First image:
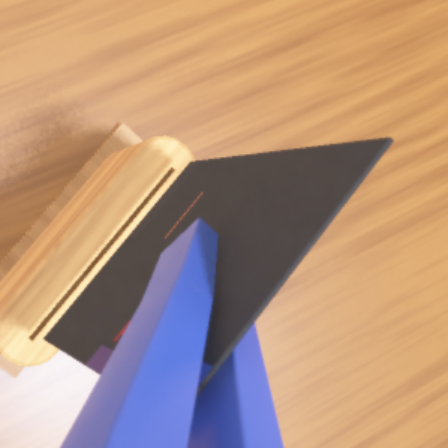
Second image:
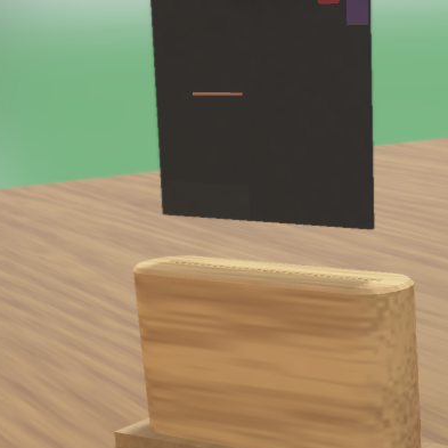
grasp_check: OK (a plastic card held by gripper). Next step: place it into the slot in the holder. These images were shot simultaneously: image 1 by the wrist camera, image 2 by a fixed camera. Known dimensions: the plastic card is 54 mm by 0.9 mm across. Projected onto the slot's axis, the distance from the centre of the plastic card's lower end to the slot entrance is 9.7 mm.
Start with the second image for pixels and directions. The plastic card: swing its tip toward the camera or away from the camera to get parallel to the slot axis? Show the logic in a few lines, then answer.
If it were straight, the plastic card would be seen about 81° from end-on
It's seen about 83° from end-on
Its tail end leans 83 - 81 = 2° away from the camera, so its tip points toward the camera
Final answer: away

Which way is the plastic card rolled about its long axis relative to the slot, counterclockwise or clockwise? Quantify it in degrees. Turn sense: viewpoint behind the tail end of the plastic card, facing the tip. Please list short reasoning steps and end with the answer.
Across its tip, its midline runs from [168, 215] to [367, 229]
Matched to the slot, that would run from [168, 215] to [367, 229]
So it's rolled about 0°
Final answer: 0 deg

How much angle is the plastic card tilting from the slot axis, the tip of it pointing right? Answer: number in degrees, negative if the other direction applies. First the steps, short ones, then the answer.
Tip at [263, 221]
30 mm back along its center line: [257, 69]
If it were straight, that would be at [251, 69]
The difference has a component of 6.2 px right
At about 5.1 px/mm, that's 6.2 / 5.1 = 1.2 mm
Its tail end leans asin(1.2 / 30) = 2° that way, so its tip points left
Final answer: -2

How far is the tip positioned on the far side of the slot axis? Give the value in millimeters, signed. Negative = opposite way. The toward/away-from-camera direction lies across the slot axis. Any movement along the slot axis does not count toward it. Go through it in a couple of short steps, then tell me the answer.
The second image: tip at [263, 221], slot at [270, 270]
The first image: tip at [119, 248], slot at [104, 251]
Let g be the gap along the axis, d the offset away from the second image's camera, and s the offset to the right in the second image
s ≈ -0.7 mm
In the second image it looks 9.8 mm out along the axis: 0.98 g + 0.19 d = 9.8
In the first image it looks 3.5 mm out along the axis: 0.23 g + 0.97 d = 3.5
Solving: g = 9.7 mm, d = 1.3 mm
Final answer: 1.3
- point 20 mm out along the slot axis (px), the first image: [125, 251]
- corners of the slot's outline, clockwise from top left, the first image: [169, 169], [172, 173], [35, 337], [31, 334]
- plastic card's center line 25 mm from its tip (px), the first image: [154, 253]
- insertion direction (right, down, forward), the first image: [-0.37, 0.00, 0.93]
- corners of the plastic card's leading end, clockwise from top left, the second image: [167, 215], [170, 214], [368, 229], [365, 229]
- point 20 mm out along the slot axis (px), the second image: [263, 171]
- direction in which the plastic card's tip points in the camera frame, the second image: [0.01, 0.96, 0.27]
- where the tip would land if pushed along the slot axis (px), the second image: [266, 268]
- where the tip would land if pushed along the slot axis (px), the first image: [109, 248]

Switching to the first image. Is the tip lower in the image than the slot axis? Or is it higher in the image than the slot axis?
higher

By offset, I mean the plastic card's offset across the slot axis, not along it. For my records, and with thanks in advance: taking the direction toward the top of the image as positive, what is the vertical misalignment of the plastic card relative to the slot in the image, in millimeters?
+0.7 mm
